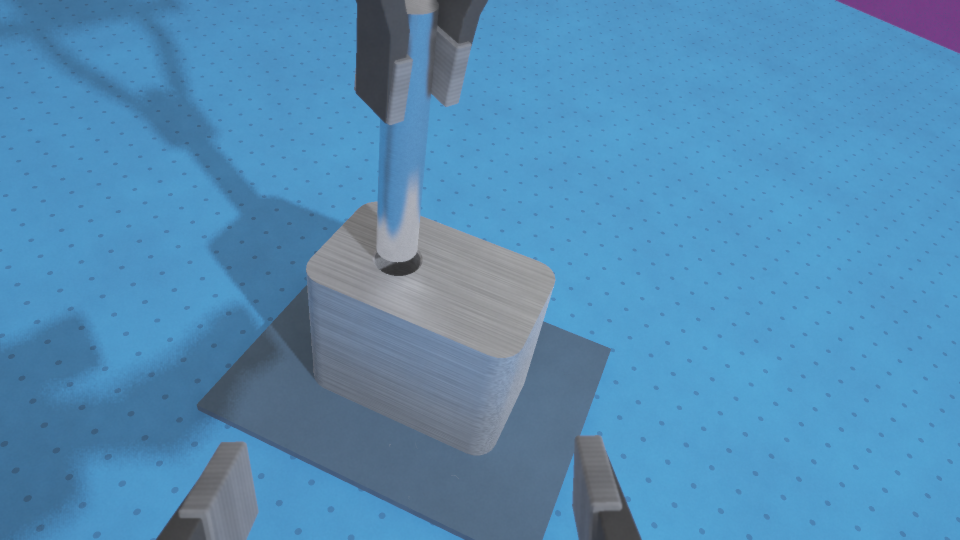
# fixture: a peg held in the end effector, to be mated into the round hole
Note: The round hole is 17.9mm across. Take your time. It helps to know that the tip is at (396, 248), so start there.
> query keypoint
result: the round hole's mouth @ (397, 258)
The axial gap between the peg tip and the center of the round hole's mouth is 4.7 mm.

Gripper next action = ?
It's lined up and straight, so slide it straight in.
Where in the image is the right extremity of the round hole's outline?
(420, 259)
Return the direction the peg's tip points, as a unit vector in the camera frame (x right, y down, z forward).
[-0.13, 0.71, 0.69]
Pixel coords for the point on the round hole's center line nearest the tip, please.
(398, 249)
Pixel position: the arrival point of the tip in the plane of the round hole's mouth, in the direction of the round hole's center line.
(396, 256)
